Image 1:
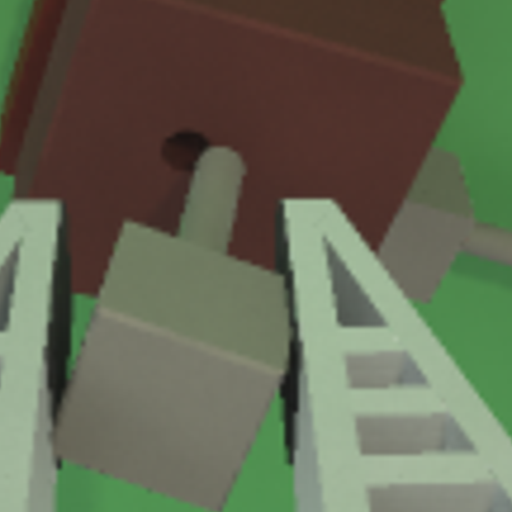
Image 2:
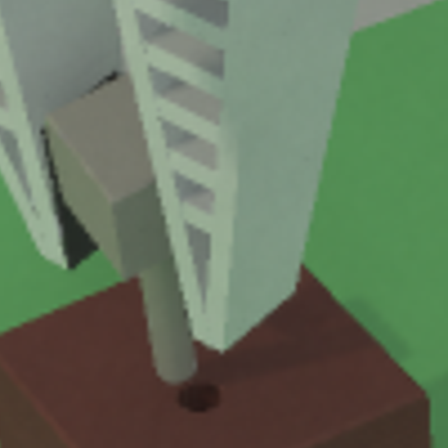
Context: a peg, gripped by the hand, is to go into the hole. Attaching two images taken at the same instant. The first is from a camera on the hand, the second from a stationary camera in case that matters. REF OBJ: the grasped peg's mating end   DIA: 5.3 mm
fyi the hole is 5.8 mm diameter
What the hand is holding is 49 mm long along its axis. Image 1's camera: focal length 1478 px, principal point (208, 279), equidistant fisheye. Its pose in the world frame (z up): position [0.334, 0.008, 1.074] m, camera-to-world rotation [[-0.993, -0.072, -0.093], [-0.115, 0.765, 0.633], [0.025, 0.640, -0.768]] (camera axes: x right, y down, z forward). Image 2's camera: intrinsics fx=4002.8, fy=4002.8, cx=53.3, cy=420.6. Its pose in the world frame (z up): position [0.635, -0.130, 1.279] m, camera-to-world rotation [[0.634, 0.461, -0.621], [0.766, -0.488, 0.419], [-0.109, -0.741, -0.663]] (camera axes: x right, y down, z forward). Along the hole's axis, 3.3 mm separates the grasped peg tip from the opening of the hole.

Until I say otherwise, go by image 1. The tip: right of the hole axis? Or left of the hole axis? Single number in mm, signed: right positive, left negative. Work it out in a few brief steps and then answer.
Tip at (220, 167), hole at (187, 152)
Gap along the axis ≈ 3.3 mm
Pushed straight in, it lands at (219, 151)
Its miss has a component of 32.3 px right
Scale that way ≈ 8.66 px/mm
Offset = 32.3 / 8.66 = 3.7 mm
Answer: 3.7

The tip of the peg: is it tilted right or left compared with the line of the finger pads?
Right

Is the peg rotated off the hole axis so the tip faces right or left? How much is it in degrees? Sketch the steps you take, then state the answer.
Tip at (220, 167)
30 mm back along its center line: (187, 303)
If it were straight, that would be at (229, 345)
The difference has a component of 40.7 px left
At about 10.32 px/mm, that's 40.7 / 10.32 = 3.9 mm
Its tail end leans asin(3.9 / 30) = 7° that way, so its tip points right
Answer: 7° right

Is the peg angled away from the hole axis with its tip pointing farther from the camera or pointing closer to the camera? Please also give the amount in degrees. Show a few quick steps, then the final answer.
Tip at (220, 167)
30 mm back along its center line: (187, 303)
If it were straight, that would be at (229, 345)
The difference has a component of 39.1 px closer to the camera
At about 7.72 px/mm, that's 39.1 / 7.72 = 5.1 mm
Its tail end leans asin(5.1 / 30) = 10° that way, so its tip points farther from the camera
Answer: 10° farther
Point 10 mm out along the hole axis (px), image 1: (188, 204)
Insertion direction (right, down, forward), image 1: [-0.03, -0.64, 0.77]
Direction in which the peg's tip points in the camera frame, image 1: [0.11, -0.50, 0.86]
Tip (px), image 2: (176, 366)
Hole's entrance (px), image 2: (200, 395)
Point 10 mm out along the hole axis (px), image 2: (193, 337)
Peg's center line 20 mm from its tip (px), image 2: (160, 272)
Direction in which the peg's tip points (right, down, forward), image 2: [0.12, 0.58, 0.81]
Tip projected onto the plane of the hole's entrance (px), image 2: (178, 385)

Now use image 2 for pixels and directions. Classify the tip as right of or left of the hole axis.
Left
